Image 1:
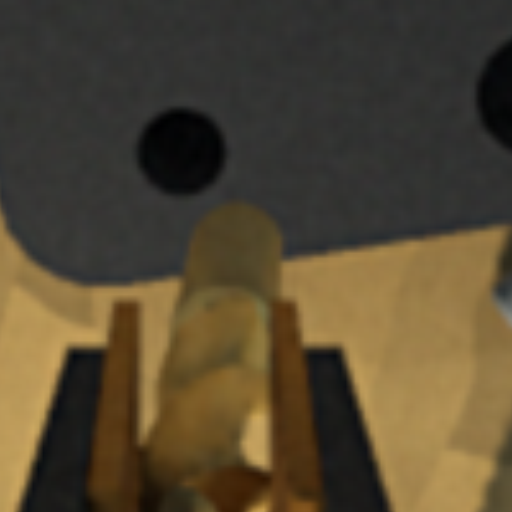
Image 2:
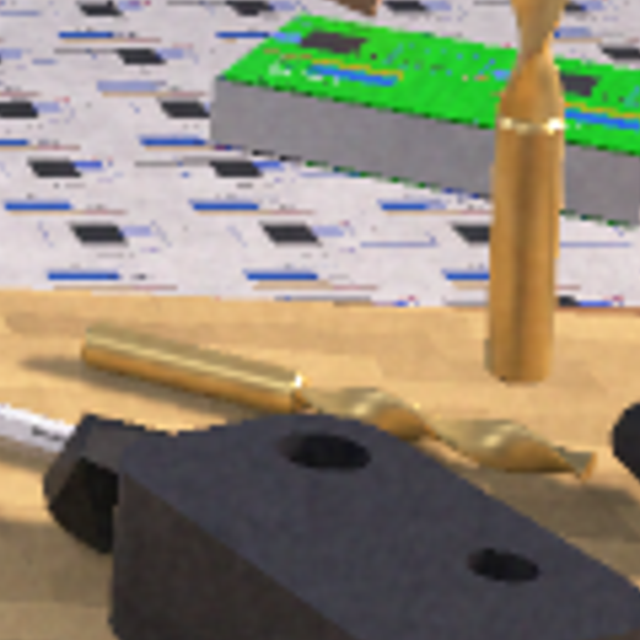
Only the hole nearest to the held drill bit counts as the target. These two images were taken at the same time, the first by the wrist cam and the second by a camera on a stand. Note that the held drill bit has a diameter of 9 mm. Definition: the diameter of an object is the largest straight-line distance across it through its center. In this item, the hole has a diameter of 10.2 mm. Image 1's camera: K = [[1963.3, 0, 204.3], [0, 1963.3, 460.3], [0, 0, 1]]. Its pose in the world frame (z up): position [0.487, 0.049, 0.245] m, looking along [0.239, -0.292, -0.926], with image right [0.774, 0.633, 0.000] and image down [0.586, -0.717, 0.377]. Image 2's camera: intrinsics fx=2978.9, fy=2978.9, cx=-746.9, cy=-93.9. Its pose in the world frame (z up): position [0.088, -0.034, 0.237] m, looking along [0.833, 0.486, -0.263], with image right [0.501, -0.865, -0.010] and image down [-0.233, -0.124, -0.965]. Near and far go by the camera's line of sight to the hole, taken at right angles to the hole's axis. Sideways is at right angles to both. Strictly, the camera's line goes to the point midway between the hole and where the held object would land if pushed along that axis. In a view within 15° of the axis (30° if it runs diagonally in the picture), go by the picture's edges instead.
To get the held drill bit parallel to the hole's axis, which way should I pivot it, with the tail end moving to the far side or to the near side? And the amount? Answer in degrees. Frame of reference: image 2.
far side, 5 deg
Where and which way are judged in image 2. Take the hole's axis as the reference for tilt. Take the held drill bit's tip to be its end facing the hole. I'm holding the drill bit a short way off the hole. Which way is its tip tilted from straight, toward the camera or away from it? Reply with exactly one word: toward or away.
away
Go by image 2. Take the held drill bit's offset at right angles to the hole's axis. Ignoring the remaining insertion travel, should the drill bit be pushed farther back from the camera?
No.
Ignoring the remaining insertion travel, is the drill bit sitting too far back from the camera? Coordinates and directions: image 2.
Yes.
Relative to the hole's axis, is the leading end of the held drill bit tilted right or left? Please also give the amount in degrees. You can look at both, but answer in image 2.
right, 3 deg
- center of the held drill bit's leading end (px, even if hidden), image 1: (236, 246)
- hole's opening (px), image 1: (181, 152)
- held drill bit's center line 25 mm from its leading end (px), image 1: (229, 301)
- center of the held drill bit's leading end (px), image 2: (517, 373)
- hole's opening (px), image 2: (501, 566)
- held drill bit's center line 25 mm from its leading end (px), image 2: (525, 216)
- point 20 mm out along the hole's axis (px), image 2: (515, 439)
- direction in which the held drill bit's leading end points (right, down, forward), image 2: [0.09, 0.95, 0.31]
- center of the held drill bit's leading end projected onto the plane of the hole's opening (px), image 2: (498, 545)
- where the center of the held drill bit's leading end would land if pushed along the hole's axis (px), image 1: (233, 178)
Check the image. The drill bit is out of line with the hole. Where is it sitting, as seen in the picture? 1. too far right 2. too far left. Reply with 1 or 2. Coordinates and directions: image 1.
1
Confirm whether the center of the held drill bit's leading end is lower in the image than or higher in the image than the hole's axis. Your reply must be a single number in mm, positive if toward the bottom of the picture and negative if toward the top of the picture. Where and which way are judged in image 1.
3
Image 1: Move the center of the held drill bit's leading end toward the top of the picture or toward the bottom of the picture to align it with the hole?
up
